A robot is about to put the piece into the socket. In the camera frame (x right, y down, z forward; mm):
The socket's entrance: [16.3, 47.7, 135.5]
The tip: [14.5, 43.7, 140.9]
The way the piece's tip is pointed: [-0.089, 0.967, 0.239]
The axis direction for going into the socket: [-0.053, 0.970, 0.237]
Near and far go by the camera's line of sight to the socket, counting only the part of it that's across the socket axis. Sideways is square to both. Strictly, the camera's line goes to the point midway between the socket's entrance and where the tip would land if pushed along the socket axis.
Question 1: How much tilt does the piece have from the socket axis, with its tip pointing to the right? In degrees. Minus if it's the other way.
-2
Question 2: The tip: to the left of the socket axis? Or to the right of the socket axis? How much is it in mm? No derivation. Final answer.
Left, 3 mm
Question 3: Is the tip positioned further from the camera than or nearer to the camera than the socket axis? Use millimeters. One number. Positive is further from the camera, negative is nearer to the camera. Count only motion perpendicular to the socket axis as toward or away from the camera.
+6
